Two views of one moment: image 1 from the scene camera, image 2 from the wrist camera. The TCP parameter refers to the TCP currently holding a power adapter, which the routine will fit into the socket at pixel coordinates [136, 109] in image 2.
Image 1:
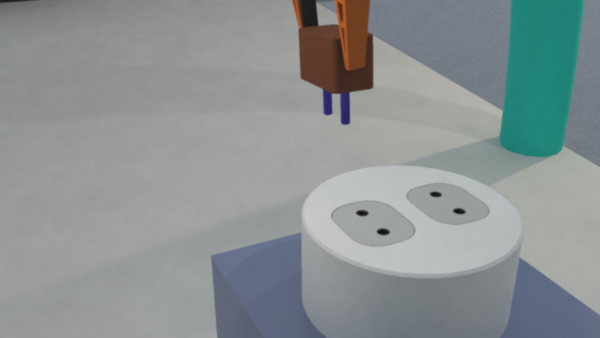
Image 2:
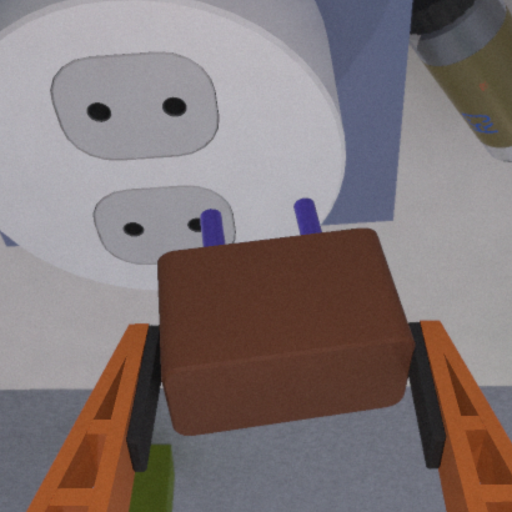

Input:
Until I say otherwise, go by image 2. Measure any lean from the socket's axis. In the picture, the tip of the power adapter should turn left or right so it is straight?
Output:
right
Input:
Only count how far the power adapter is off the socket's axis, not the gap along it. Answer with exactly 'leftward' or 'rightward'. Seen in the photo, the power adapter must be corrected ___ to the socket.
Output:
leftward
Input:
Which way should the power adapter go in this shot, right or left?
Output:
It should go left.
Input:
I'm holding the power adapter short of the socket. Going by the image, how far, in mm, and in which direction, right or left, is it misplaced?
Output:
28.4 mm, right
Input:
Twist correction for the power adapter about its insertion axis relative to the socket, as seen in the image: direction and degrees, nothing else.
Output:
counterclockwise 2°
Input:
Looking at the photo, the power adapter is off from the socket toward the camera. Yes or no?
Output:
Yes
